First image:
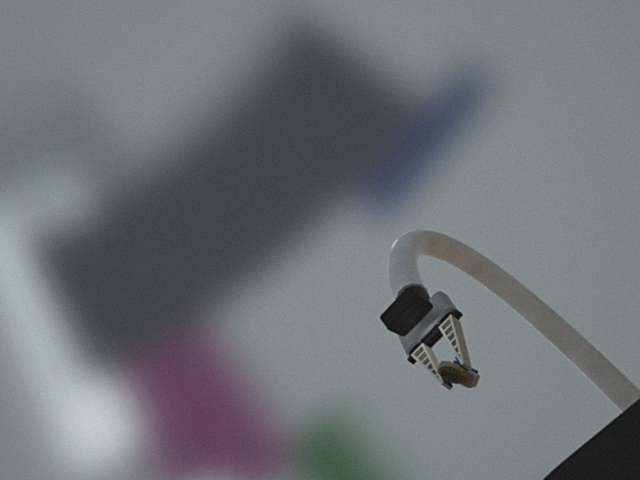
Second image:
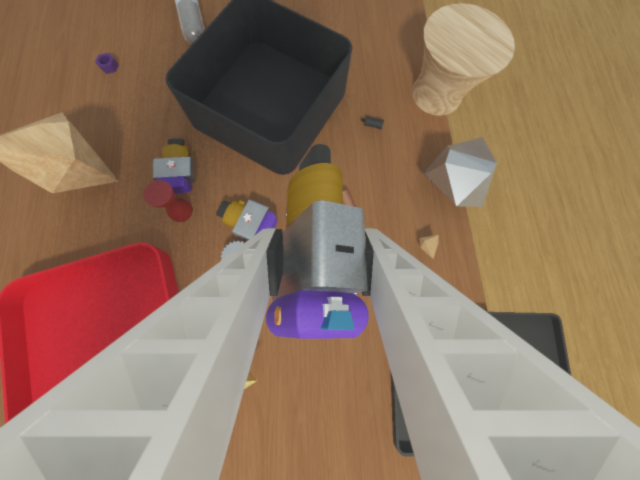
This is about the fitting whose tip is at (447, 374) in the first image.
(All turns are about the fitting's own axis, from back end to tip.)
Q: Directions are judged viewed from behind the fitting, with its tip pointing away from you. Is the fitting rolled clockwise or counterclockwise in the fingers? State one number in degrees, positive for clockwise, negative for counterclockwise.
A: +24
